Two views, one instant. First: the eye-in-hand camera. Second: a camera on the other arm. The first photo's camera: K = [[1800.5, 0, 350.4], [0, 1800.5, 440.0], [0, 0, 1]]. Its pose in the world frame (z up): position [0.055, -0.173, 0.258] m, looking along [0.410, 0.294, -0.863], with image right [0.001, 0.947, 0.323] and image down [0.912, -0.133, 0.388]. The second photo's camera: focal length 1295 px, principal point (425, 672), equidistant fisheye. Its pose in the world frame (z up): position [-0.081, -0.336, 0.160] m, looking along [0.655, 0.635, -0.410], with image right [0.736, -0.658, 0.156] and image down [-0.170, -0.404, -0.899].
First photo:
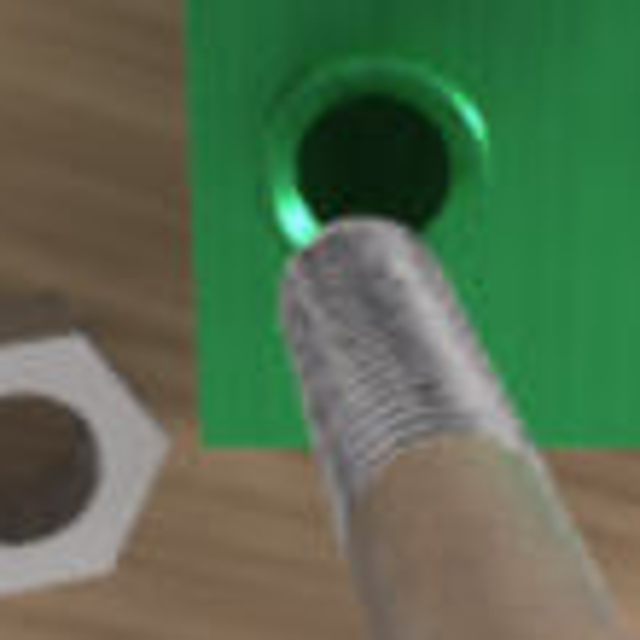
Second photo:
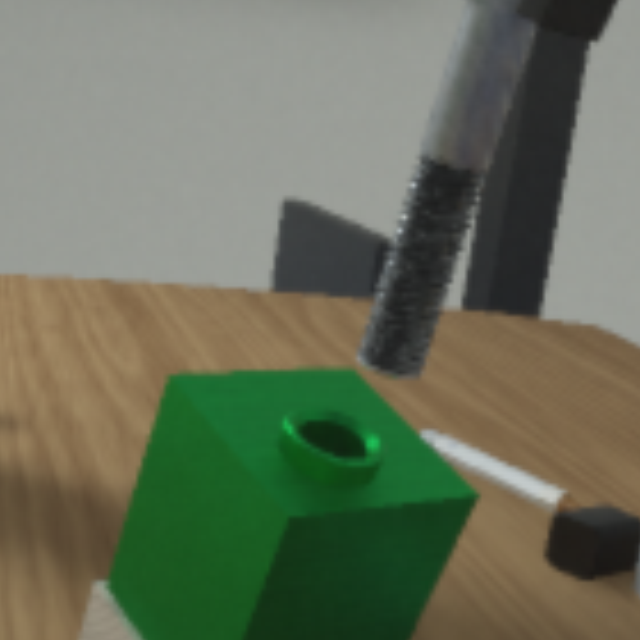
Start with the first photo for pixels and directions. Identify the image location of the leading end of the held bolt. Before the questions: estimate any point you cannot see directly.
(359, 293)
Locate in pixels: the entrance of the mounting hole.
(373, 178)
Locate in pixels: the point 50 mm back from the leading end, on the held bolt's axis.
(452, 532)
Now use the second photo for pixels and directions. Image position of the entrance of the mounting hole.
(336, 433)
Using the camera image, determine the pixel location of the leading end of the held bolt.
(388, 366)
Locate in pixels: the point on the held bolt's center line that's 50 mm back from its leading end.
(454, 159)
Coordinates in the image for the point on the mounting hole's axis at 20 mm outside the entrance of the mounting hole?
(366, 361)
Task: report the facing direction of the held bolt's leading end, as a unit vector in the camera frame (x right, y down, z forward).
[-0.29, 0.80, 0.52]
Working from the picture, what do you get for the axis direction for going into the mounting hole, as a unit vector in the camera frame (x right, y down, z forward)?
[-0.36, 0.72, 0.59]
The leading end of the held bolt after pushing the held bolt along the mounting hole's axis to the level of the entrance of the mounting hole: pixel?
(359, 435)
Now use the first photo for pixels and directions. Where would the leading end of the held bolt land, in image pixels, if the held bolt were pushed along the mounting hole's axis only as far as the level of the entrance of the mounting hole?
(359, 232)
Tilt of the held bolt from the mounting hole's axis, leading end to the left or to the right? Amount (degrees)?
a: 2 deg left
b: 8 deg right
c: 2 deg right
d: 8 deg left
d
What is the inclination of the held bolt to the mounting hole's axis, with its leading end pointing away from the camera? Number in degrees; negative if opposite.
0
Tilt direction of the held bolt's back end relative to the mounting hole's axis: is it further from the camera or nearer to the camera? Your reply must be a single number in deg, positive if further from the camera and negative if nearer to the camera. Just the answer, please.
0
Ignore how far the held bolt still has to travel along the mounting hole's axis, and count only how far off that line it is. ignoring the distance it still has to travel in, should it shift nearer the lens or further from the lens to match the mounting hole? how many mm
nearer the lens, 5.8 mm
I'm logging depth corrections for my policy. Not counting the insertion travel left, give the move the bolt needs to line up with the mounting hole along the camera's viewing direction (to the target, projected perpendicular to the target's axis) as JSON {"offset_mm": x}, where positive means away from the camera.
{"offset_mm": -5.8}
